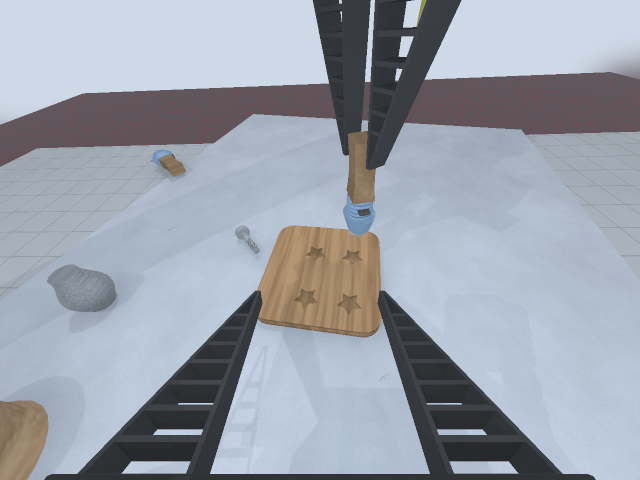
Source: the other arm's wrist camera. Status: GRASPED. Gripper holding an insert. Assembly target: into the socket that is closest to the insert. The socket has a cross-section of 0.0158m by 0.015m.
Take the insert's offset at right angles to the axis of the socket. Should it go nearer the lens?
Yes

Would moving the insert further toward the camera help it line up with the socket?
Yes

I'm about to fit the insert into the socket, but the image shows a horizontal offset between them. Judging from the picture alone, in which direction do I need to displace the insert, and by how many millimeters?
Left, 2 mm.

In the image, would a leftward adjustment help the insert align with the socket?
Yes

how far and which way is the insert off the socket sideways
2 mm right

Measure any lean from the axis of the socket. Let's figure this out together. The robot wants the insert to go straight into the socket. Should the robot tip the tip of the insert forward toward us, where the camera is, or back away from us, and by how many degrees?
Back away from us, 3 degrees.

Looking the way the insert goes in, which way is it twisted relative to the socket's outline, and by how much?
Counterclockwise, 17°

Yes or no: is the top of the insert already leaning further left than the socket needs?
yes

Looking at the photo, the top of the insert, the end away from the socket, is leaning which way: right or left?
left

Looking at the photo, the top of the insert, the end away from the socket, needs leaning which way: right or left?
right
